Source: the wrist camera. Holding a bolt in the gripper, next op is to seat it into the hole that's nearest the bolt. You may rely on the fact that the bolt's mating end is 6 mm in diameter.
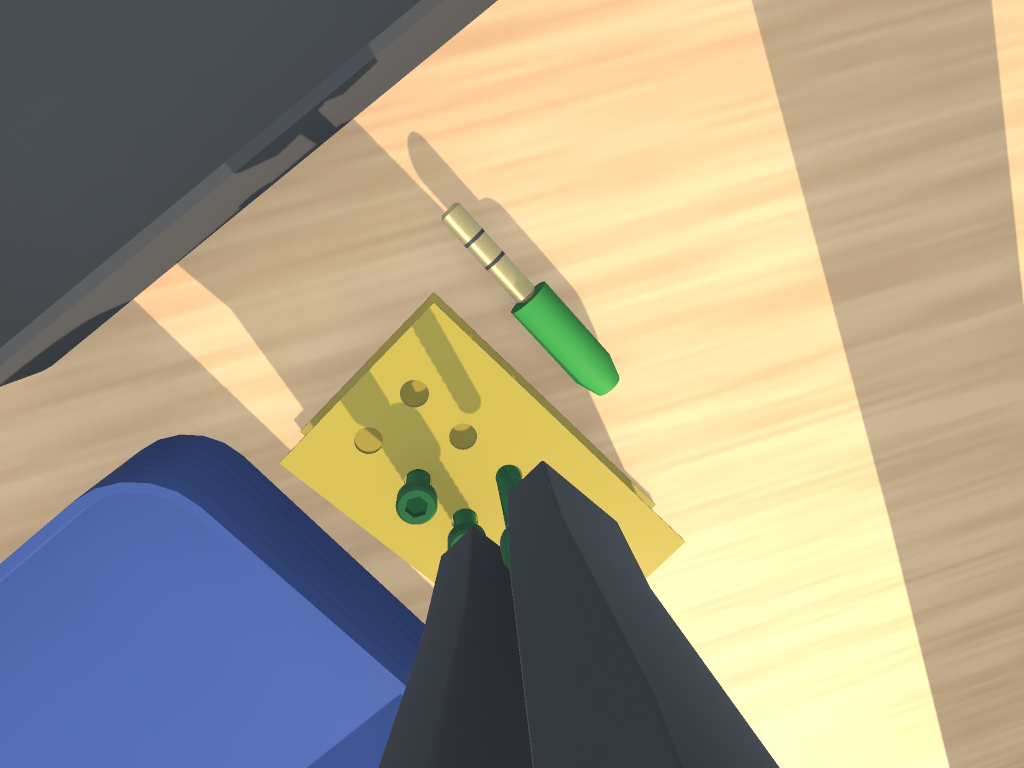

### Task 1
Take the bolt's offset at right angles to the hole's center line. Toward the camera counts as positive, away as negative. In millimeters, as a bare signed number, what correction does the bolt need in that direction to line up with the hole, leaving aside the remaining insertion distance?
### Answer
-4.0

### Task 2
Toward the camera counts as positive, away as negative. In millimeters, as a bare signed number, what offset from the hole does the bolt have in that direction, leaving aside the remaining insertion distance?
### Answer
4.0
